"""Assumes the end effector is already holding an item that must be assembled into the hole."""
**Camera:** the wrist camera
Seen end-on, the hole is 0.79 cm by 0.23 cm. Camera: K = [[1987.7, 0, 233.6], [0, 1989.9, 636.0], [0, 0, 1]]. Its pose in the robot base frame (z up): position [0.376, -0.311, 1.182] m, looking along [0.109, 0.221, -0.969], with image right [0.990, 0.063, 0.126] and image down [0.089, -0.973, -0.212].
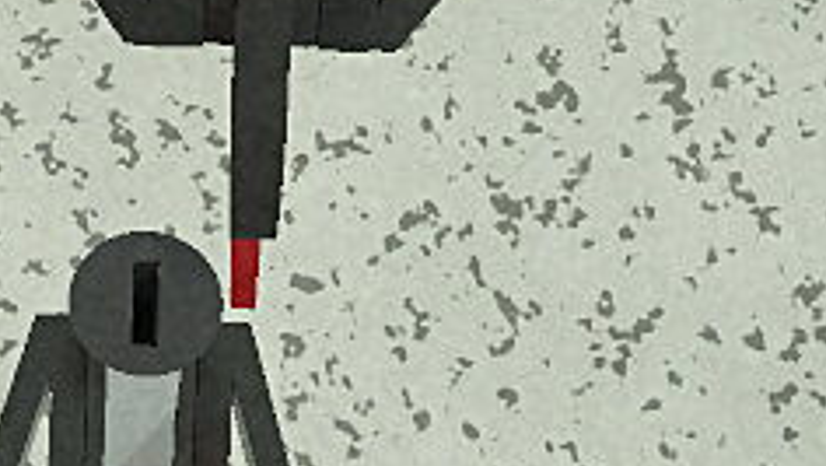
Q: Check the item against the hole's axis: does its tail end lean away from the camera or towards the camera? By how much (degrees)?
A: 0 deg
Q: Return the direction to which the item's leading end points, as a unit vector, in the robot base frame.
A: [0.10, -0.02, -0.99]
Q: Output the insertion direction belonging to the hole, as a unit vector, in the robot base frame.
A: [0.05, -0.01, -1.00]
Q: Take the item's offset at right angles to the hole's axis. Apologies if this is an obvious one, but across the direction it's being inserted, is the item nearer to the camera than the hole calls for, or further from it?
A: nearer
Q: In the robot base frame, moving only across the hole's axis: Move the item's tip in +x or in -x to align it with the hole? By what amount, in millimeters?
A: -x, 7.7 mm
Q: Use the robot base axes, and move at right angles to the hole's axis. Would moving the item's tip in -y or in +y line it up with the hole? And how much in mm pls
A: +y, 2.1 mm
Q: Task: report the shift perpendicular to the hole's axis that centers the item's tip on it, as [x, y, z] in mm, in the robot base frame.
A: [-7.7, 2.1, -0.4]
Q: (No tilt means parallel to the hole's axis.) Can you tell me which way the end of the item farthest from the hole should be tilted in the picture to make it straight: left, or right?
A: Right
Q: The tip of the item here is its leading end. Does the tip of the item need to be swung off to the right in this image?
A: No.
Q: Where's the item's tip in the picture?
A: [242, 280]
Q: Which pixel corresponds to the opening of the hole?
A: [146, 303]
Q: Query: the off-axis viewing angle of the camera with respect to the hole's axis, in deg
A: 23 deg
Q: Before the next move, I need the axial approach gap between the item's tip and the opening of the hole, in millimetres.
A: 11.6 mm
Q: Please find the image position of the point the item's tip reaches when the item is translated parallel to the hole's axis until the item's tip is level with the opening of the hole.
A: [232, 333]
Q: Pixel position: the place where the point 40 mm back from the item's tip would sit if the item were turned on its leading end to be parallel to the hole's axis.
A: [292, 21]
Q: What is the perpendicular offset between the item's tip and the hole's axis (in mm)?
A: 8.0 mm
